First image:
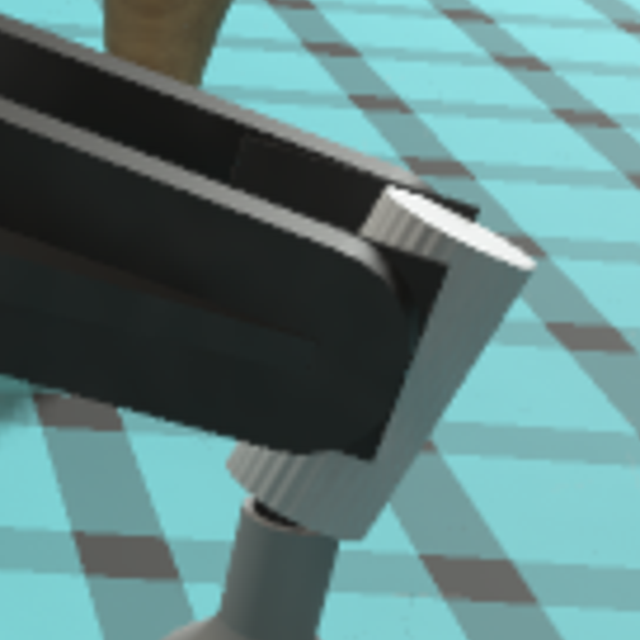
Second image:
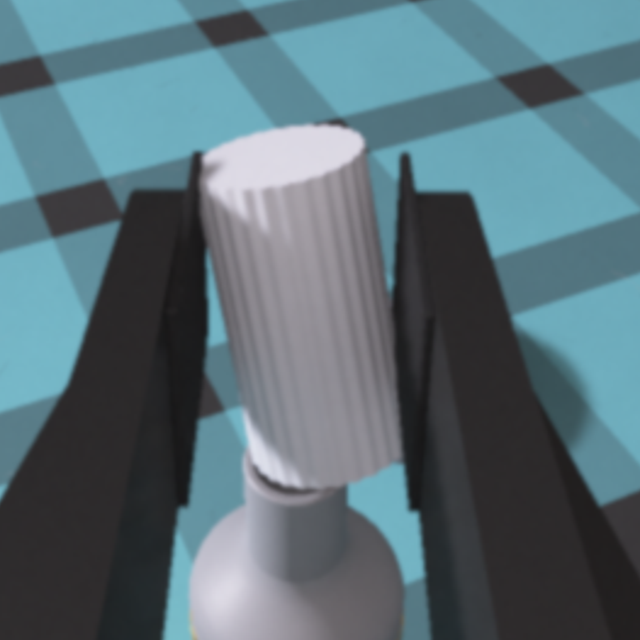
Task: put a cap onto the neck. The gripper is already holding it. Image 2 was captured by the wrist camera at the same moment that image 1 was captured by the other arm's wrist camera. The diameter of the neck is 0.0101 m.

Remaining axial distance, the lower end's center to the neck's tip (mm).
2.7 mm

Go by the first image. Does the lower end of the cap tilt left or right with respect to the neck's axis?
Left

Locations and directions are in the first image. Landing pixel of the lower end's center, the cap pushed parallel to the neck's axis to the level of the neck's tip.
(289,523)

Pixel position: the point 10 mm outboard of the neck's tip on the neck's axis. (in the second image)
(295,387)

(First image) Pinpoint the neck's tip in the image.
(293,510)

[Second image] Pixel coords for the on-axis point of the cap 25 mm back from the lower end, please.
(285,195)

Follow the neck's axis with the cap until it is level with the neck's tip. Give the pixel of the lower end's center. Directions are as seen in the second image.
(330,458)

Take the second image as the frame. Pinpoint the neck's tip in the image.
(296,460)

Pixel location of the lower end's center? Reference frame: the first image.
(295,499)

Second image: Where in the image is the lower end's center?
(330,439)

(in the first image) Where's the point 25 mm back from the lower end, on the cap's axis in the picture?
(437,265)

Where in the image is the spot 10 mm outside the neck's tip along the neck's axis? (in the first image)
(316,416)

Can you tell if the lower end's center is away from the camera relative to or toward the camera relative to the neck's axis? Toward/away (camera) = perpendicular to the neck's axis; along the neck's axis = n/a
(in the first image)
Toward

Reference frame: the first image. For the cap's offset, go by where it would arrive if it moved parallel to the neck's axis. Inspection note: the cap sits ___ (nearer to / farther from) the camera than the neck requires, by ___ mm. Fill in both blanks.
Nearer to, 3.3 mm

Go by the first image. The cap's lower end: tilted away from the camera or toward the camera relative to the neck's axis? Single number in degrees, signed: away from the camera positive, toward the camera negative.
-8

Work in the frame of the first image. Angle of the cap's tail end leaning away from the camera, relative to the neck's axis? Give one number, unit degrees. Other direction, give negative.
8

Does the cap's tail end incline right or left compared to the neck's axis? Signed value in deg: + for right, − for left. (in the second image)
-10

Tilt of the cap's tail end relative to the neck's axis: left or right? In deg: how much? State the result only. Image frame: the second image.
Left, 10 degrees
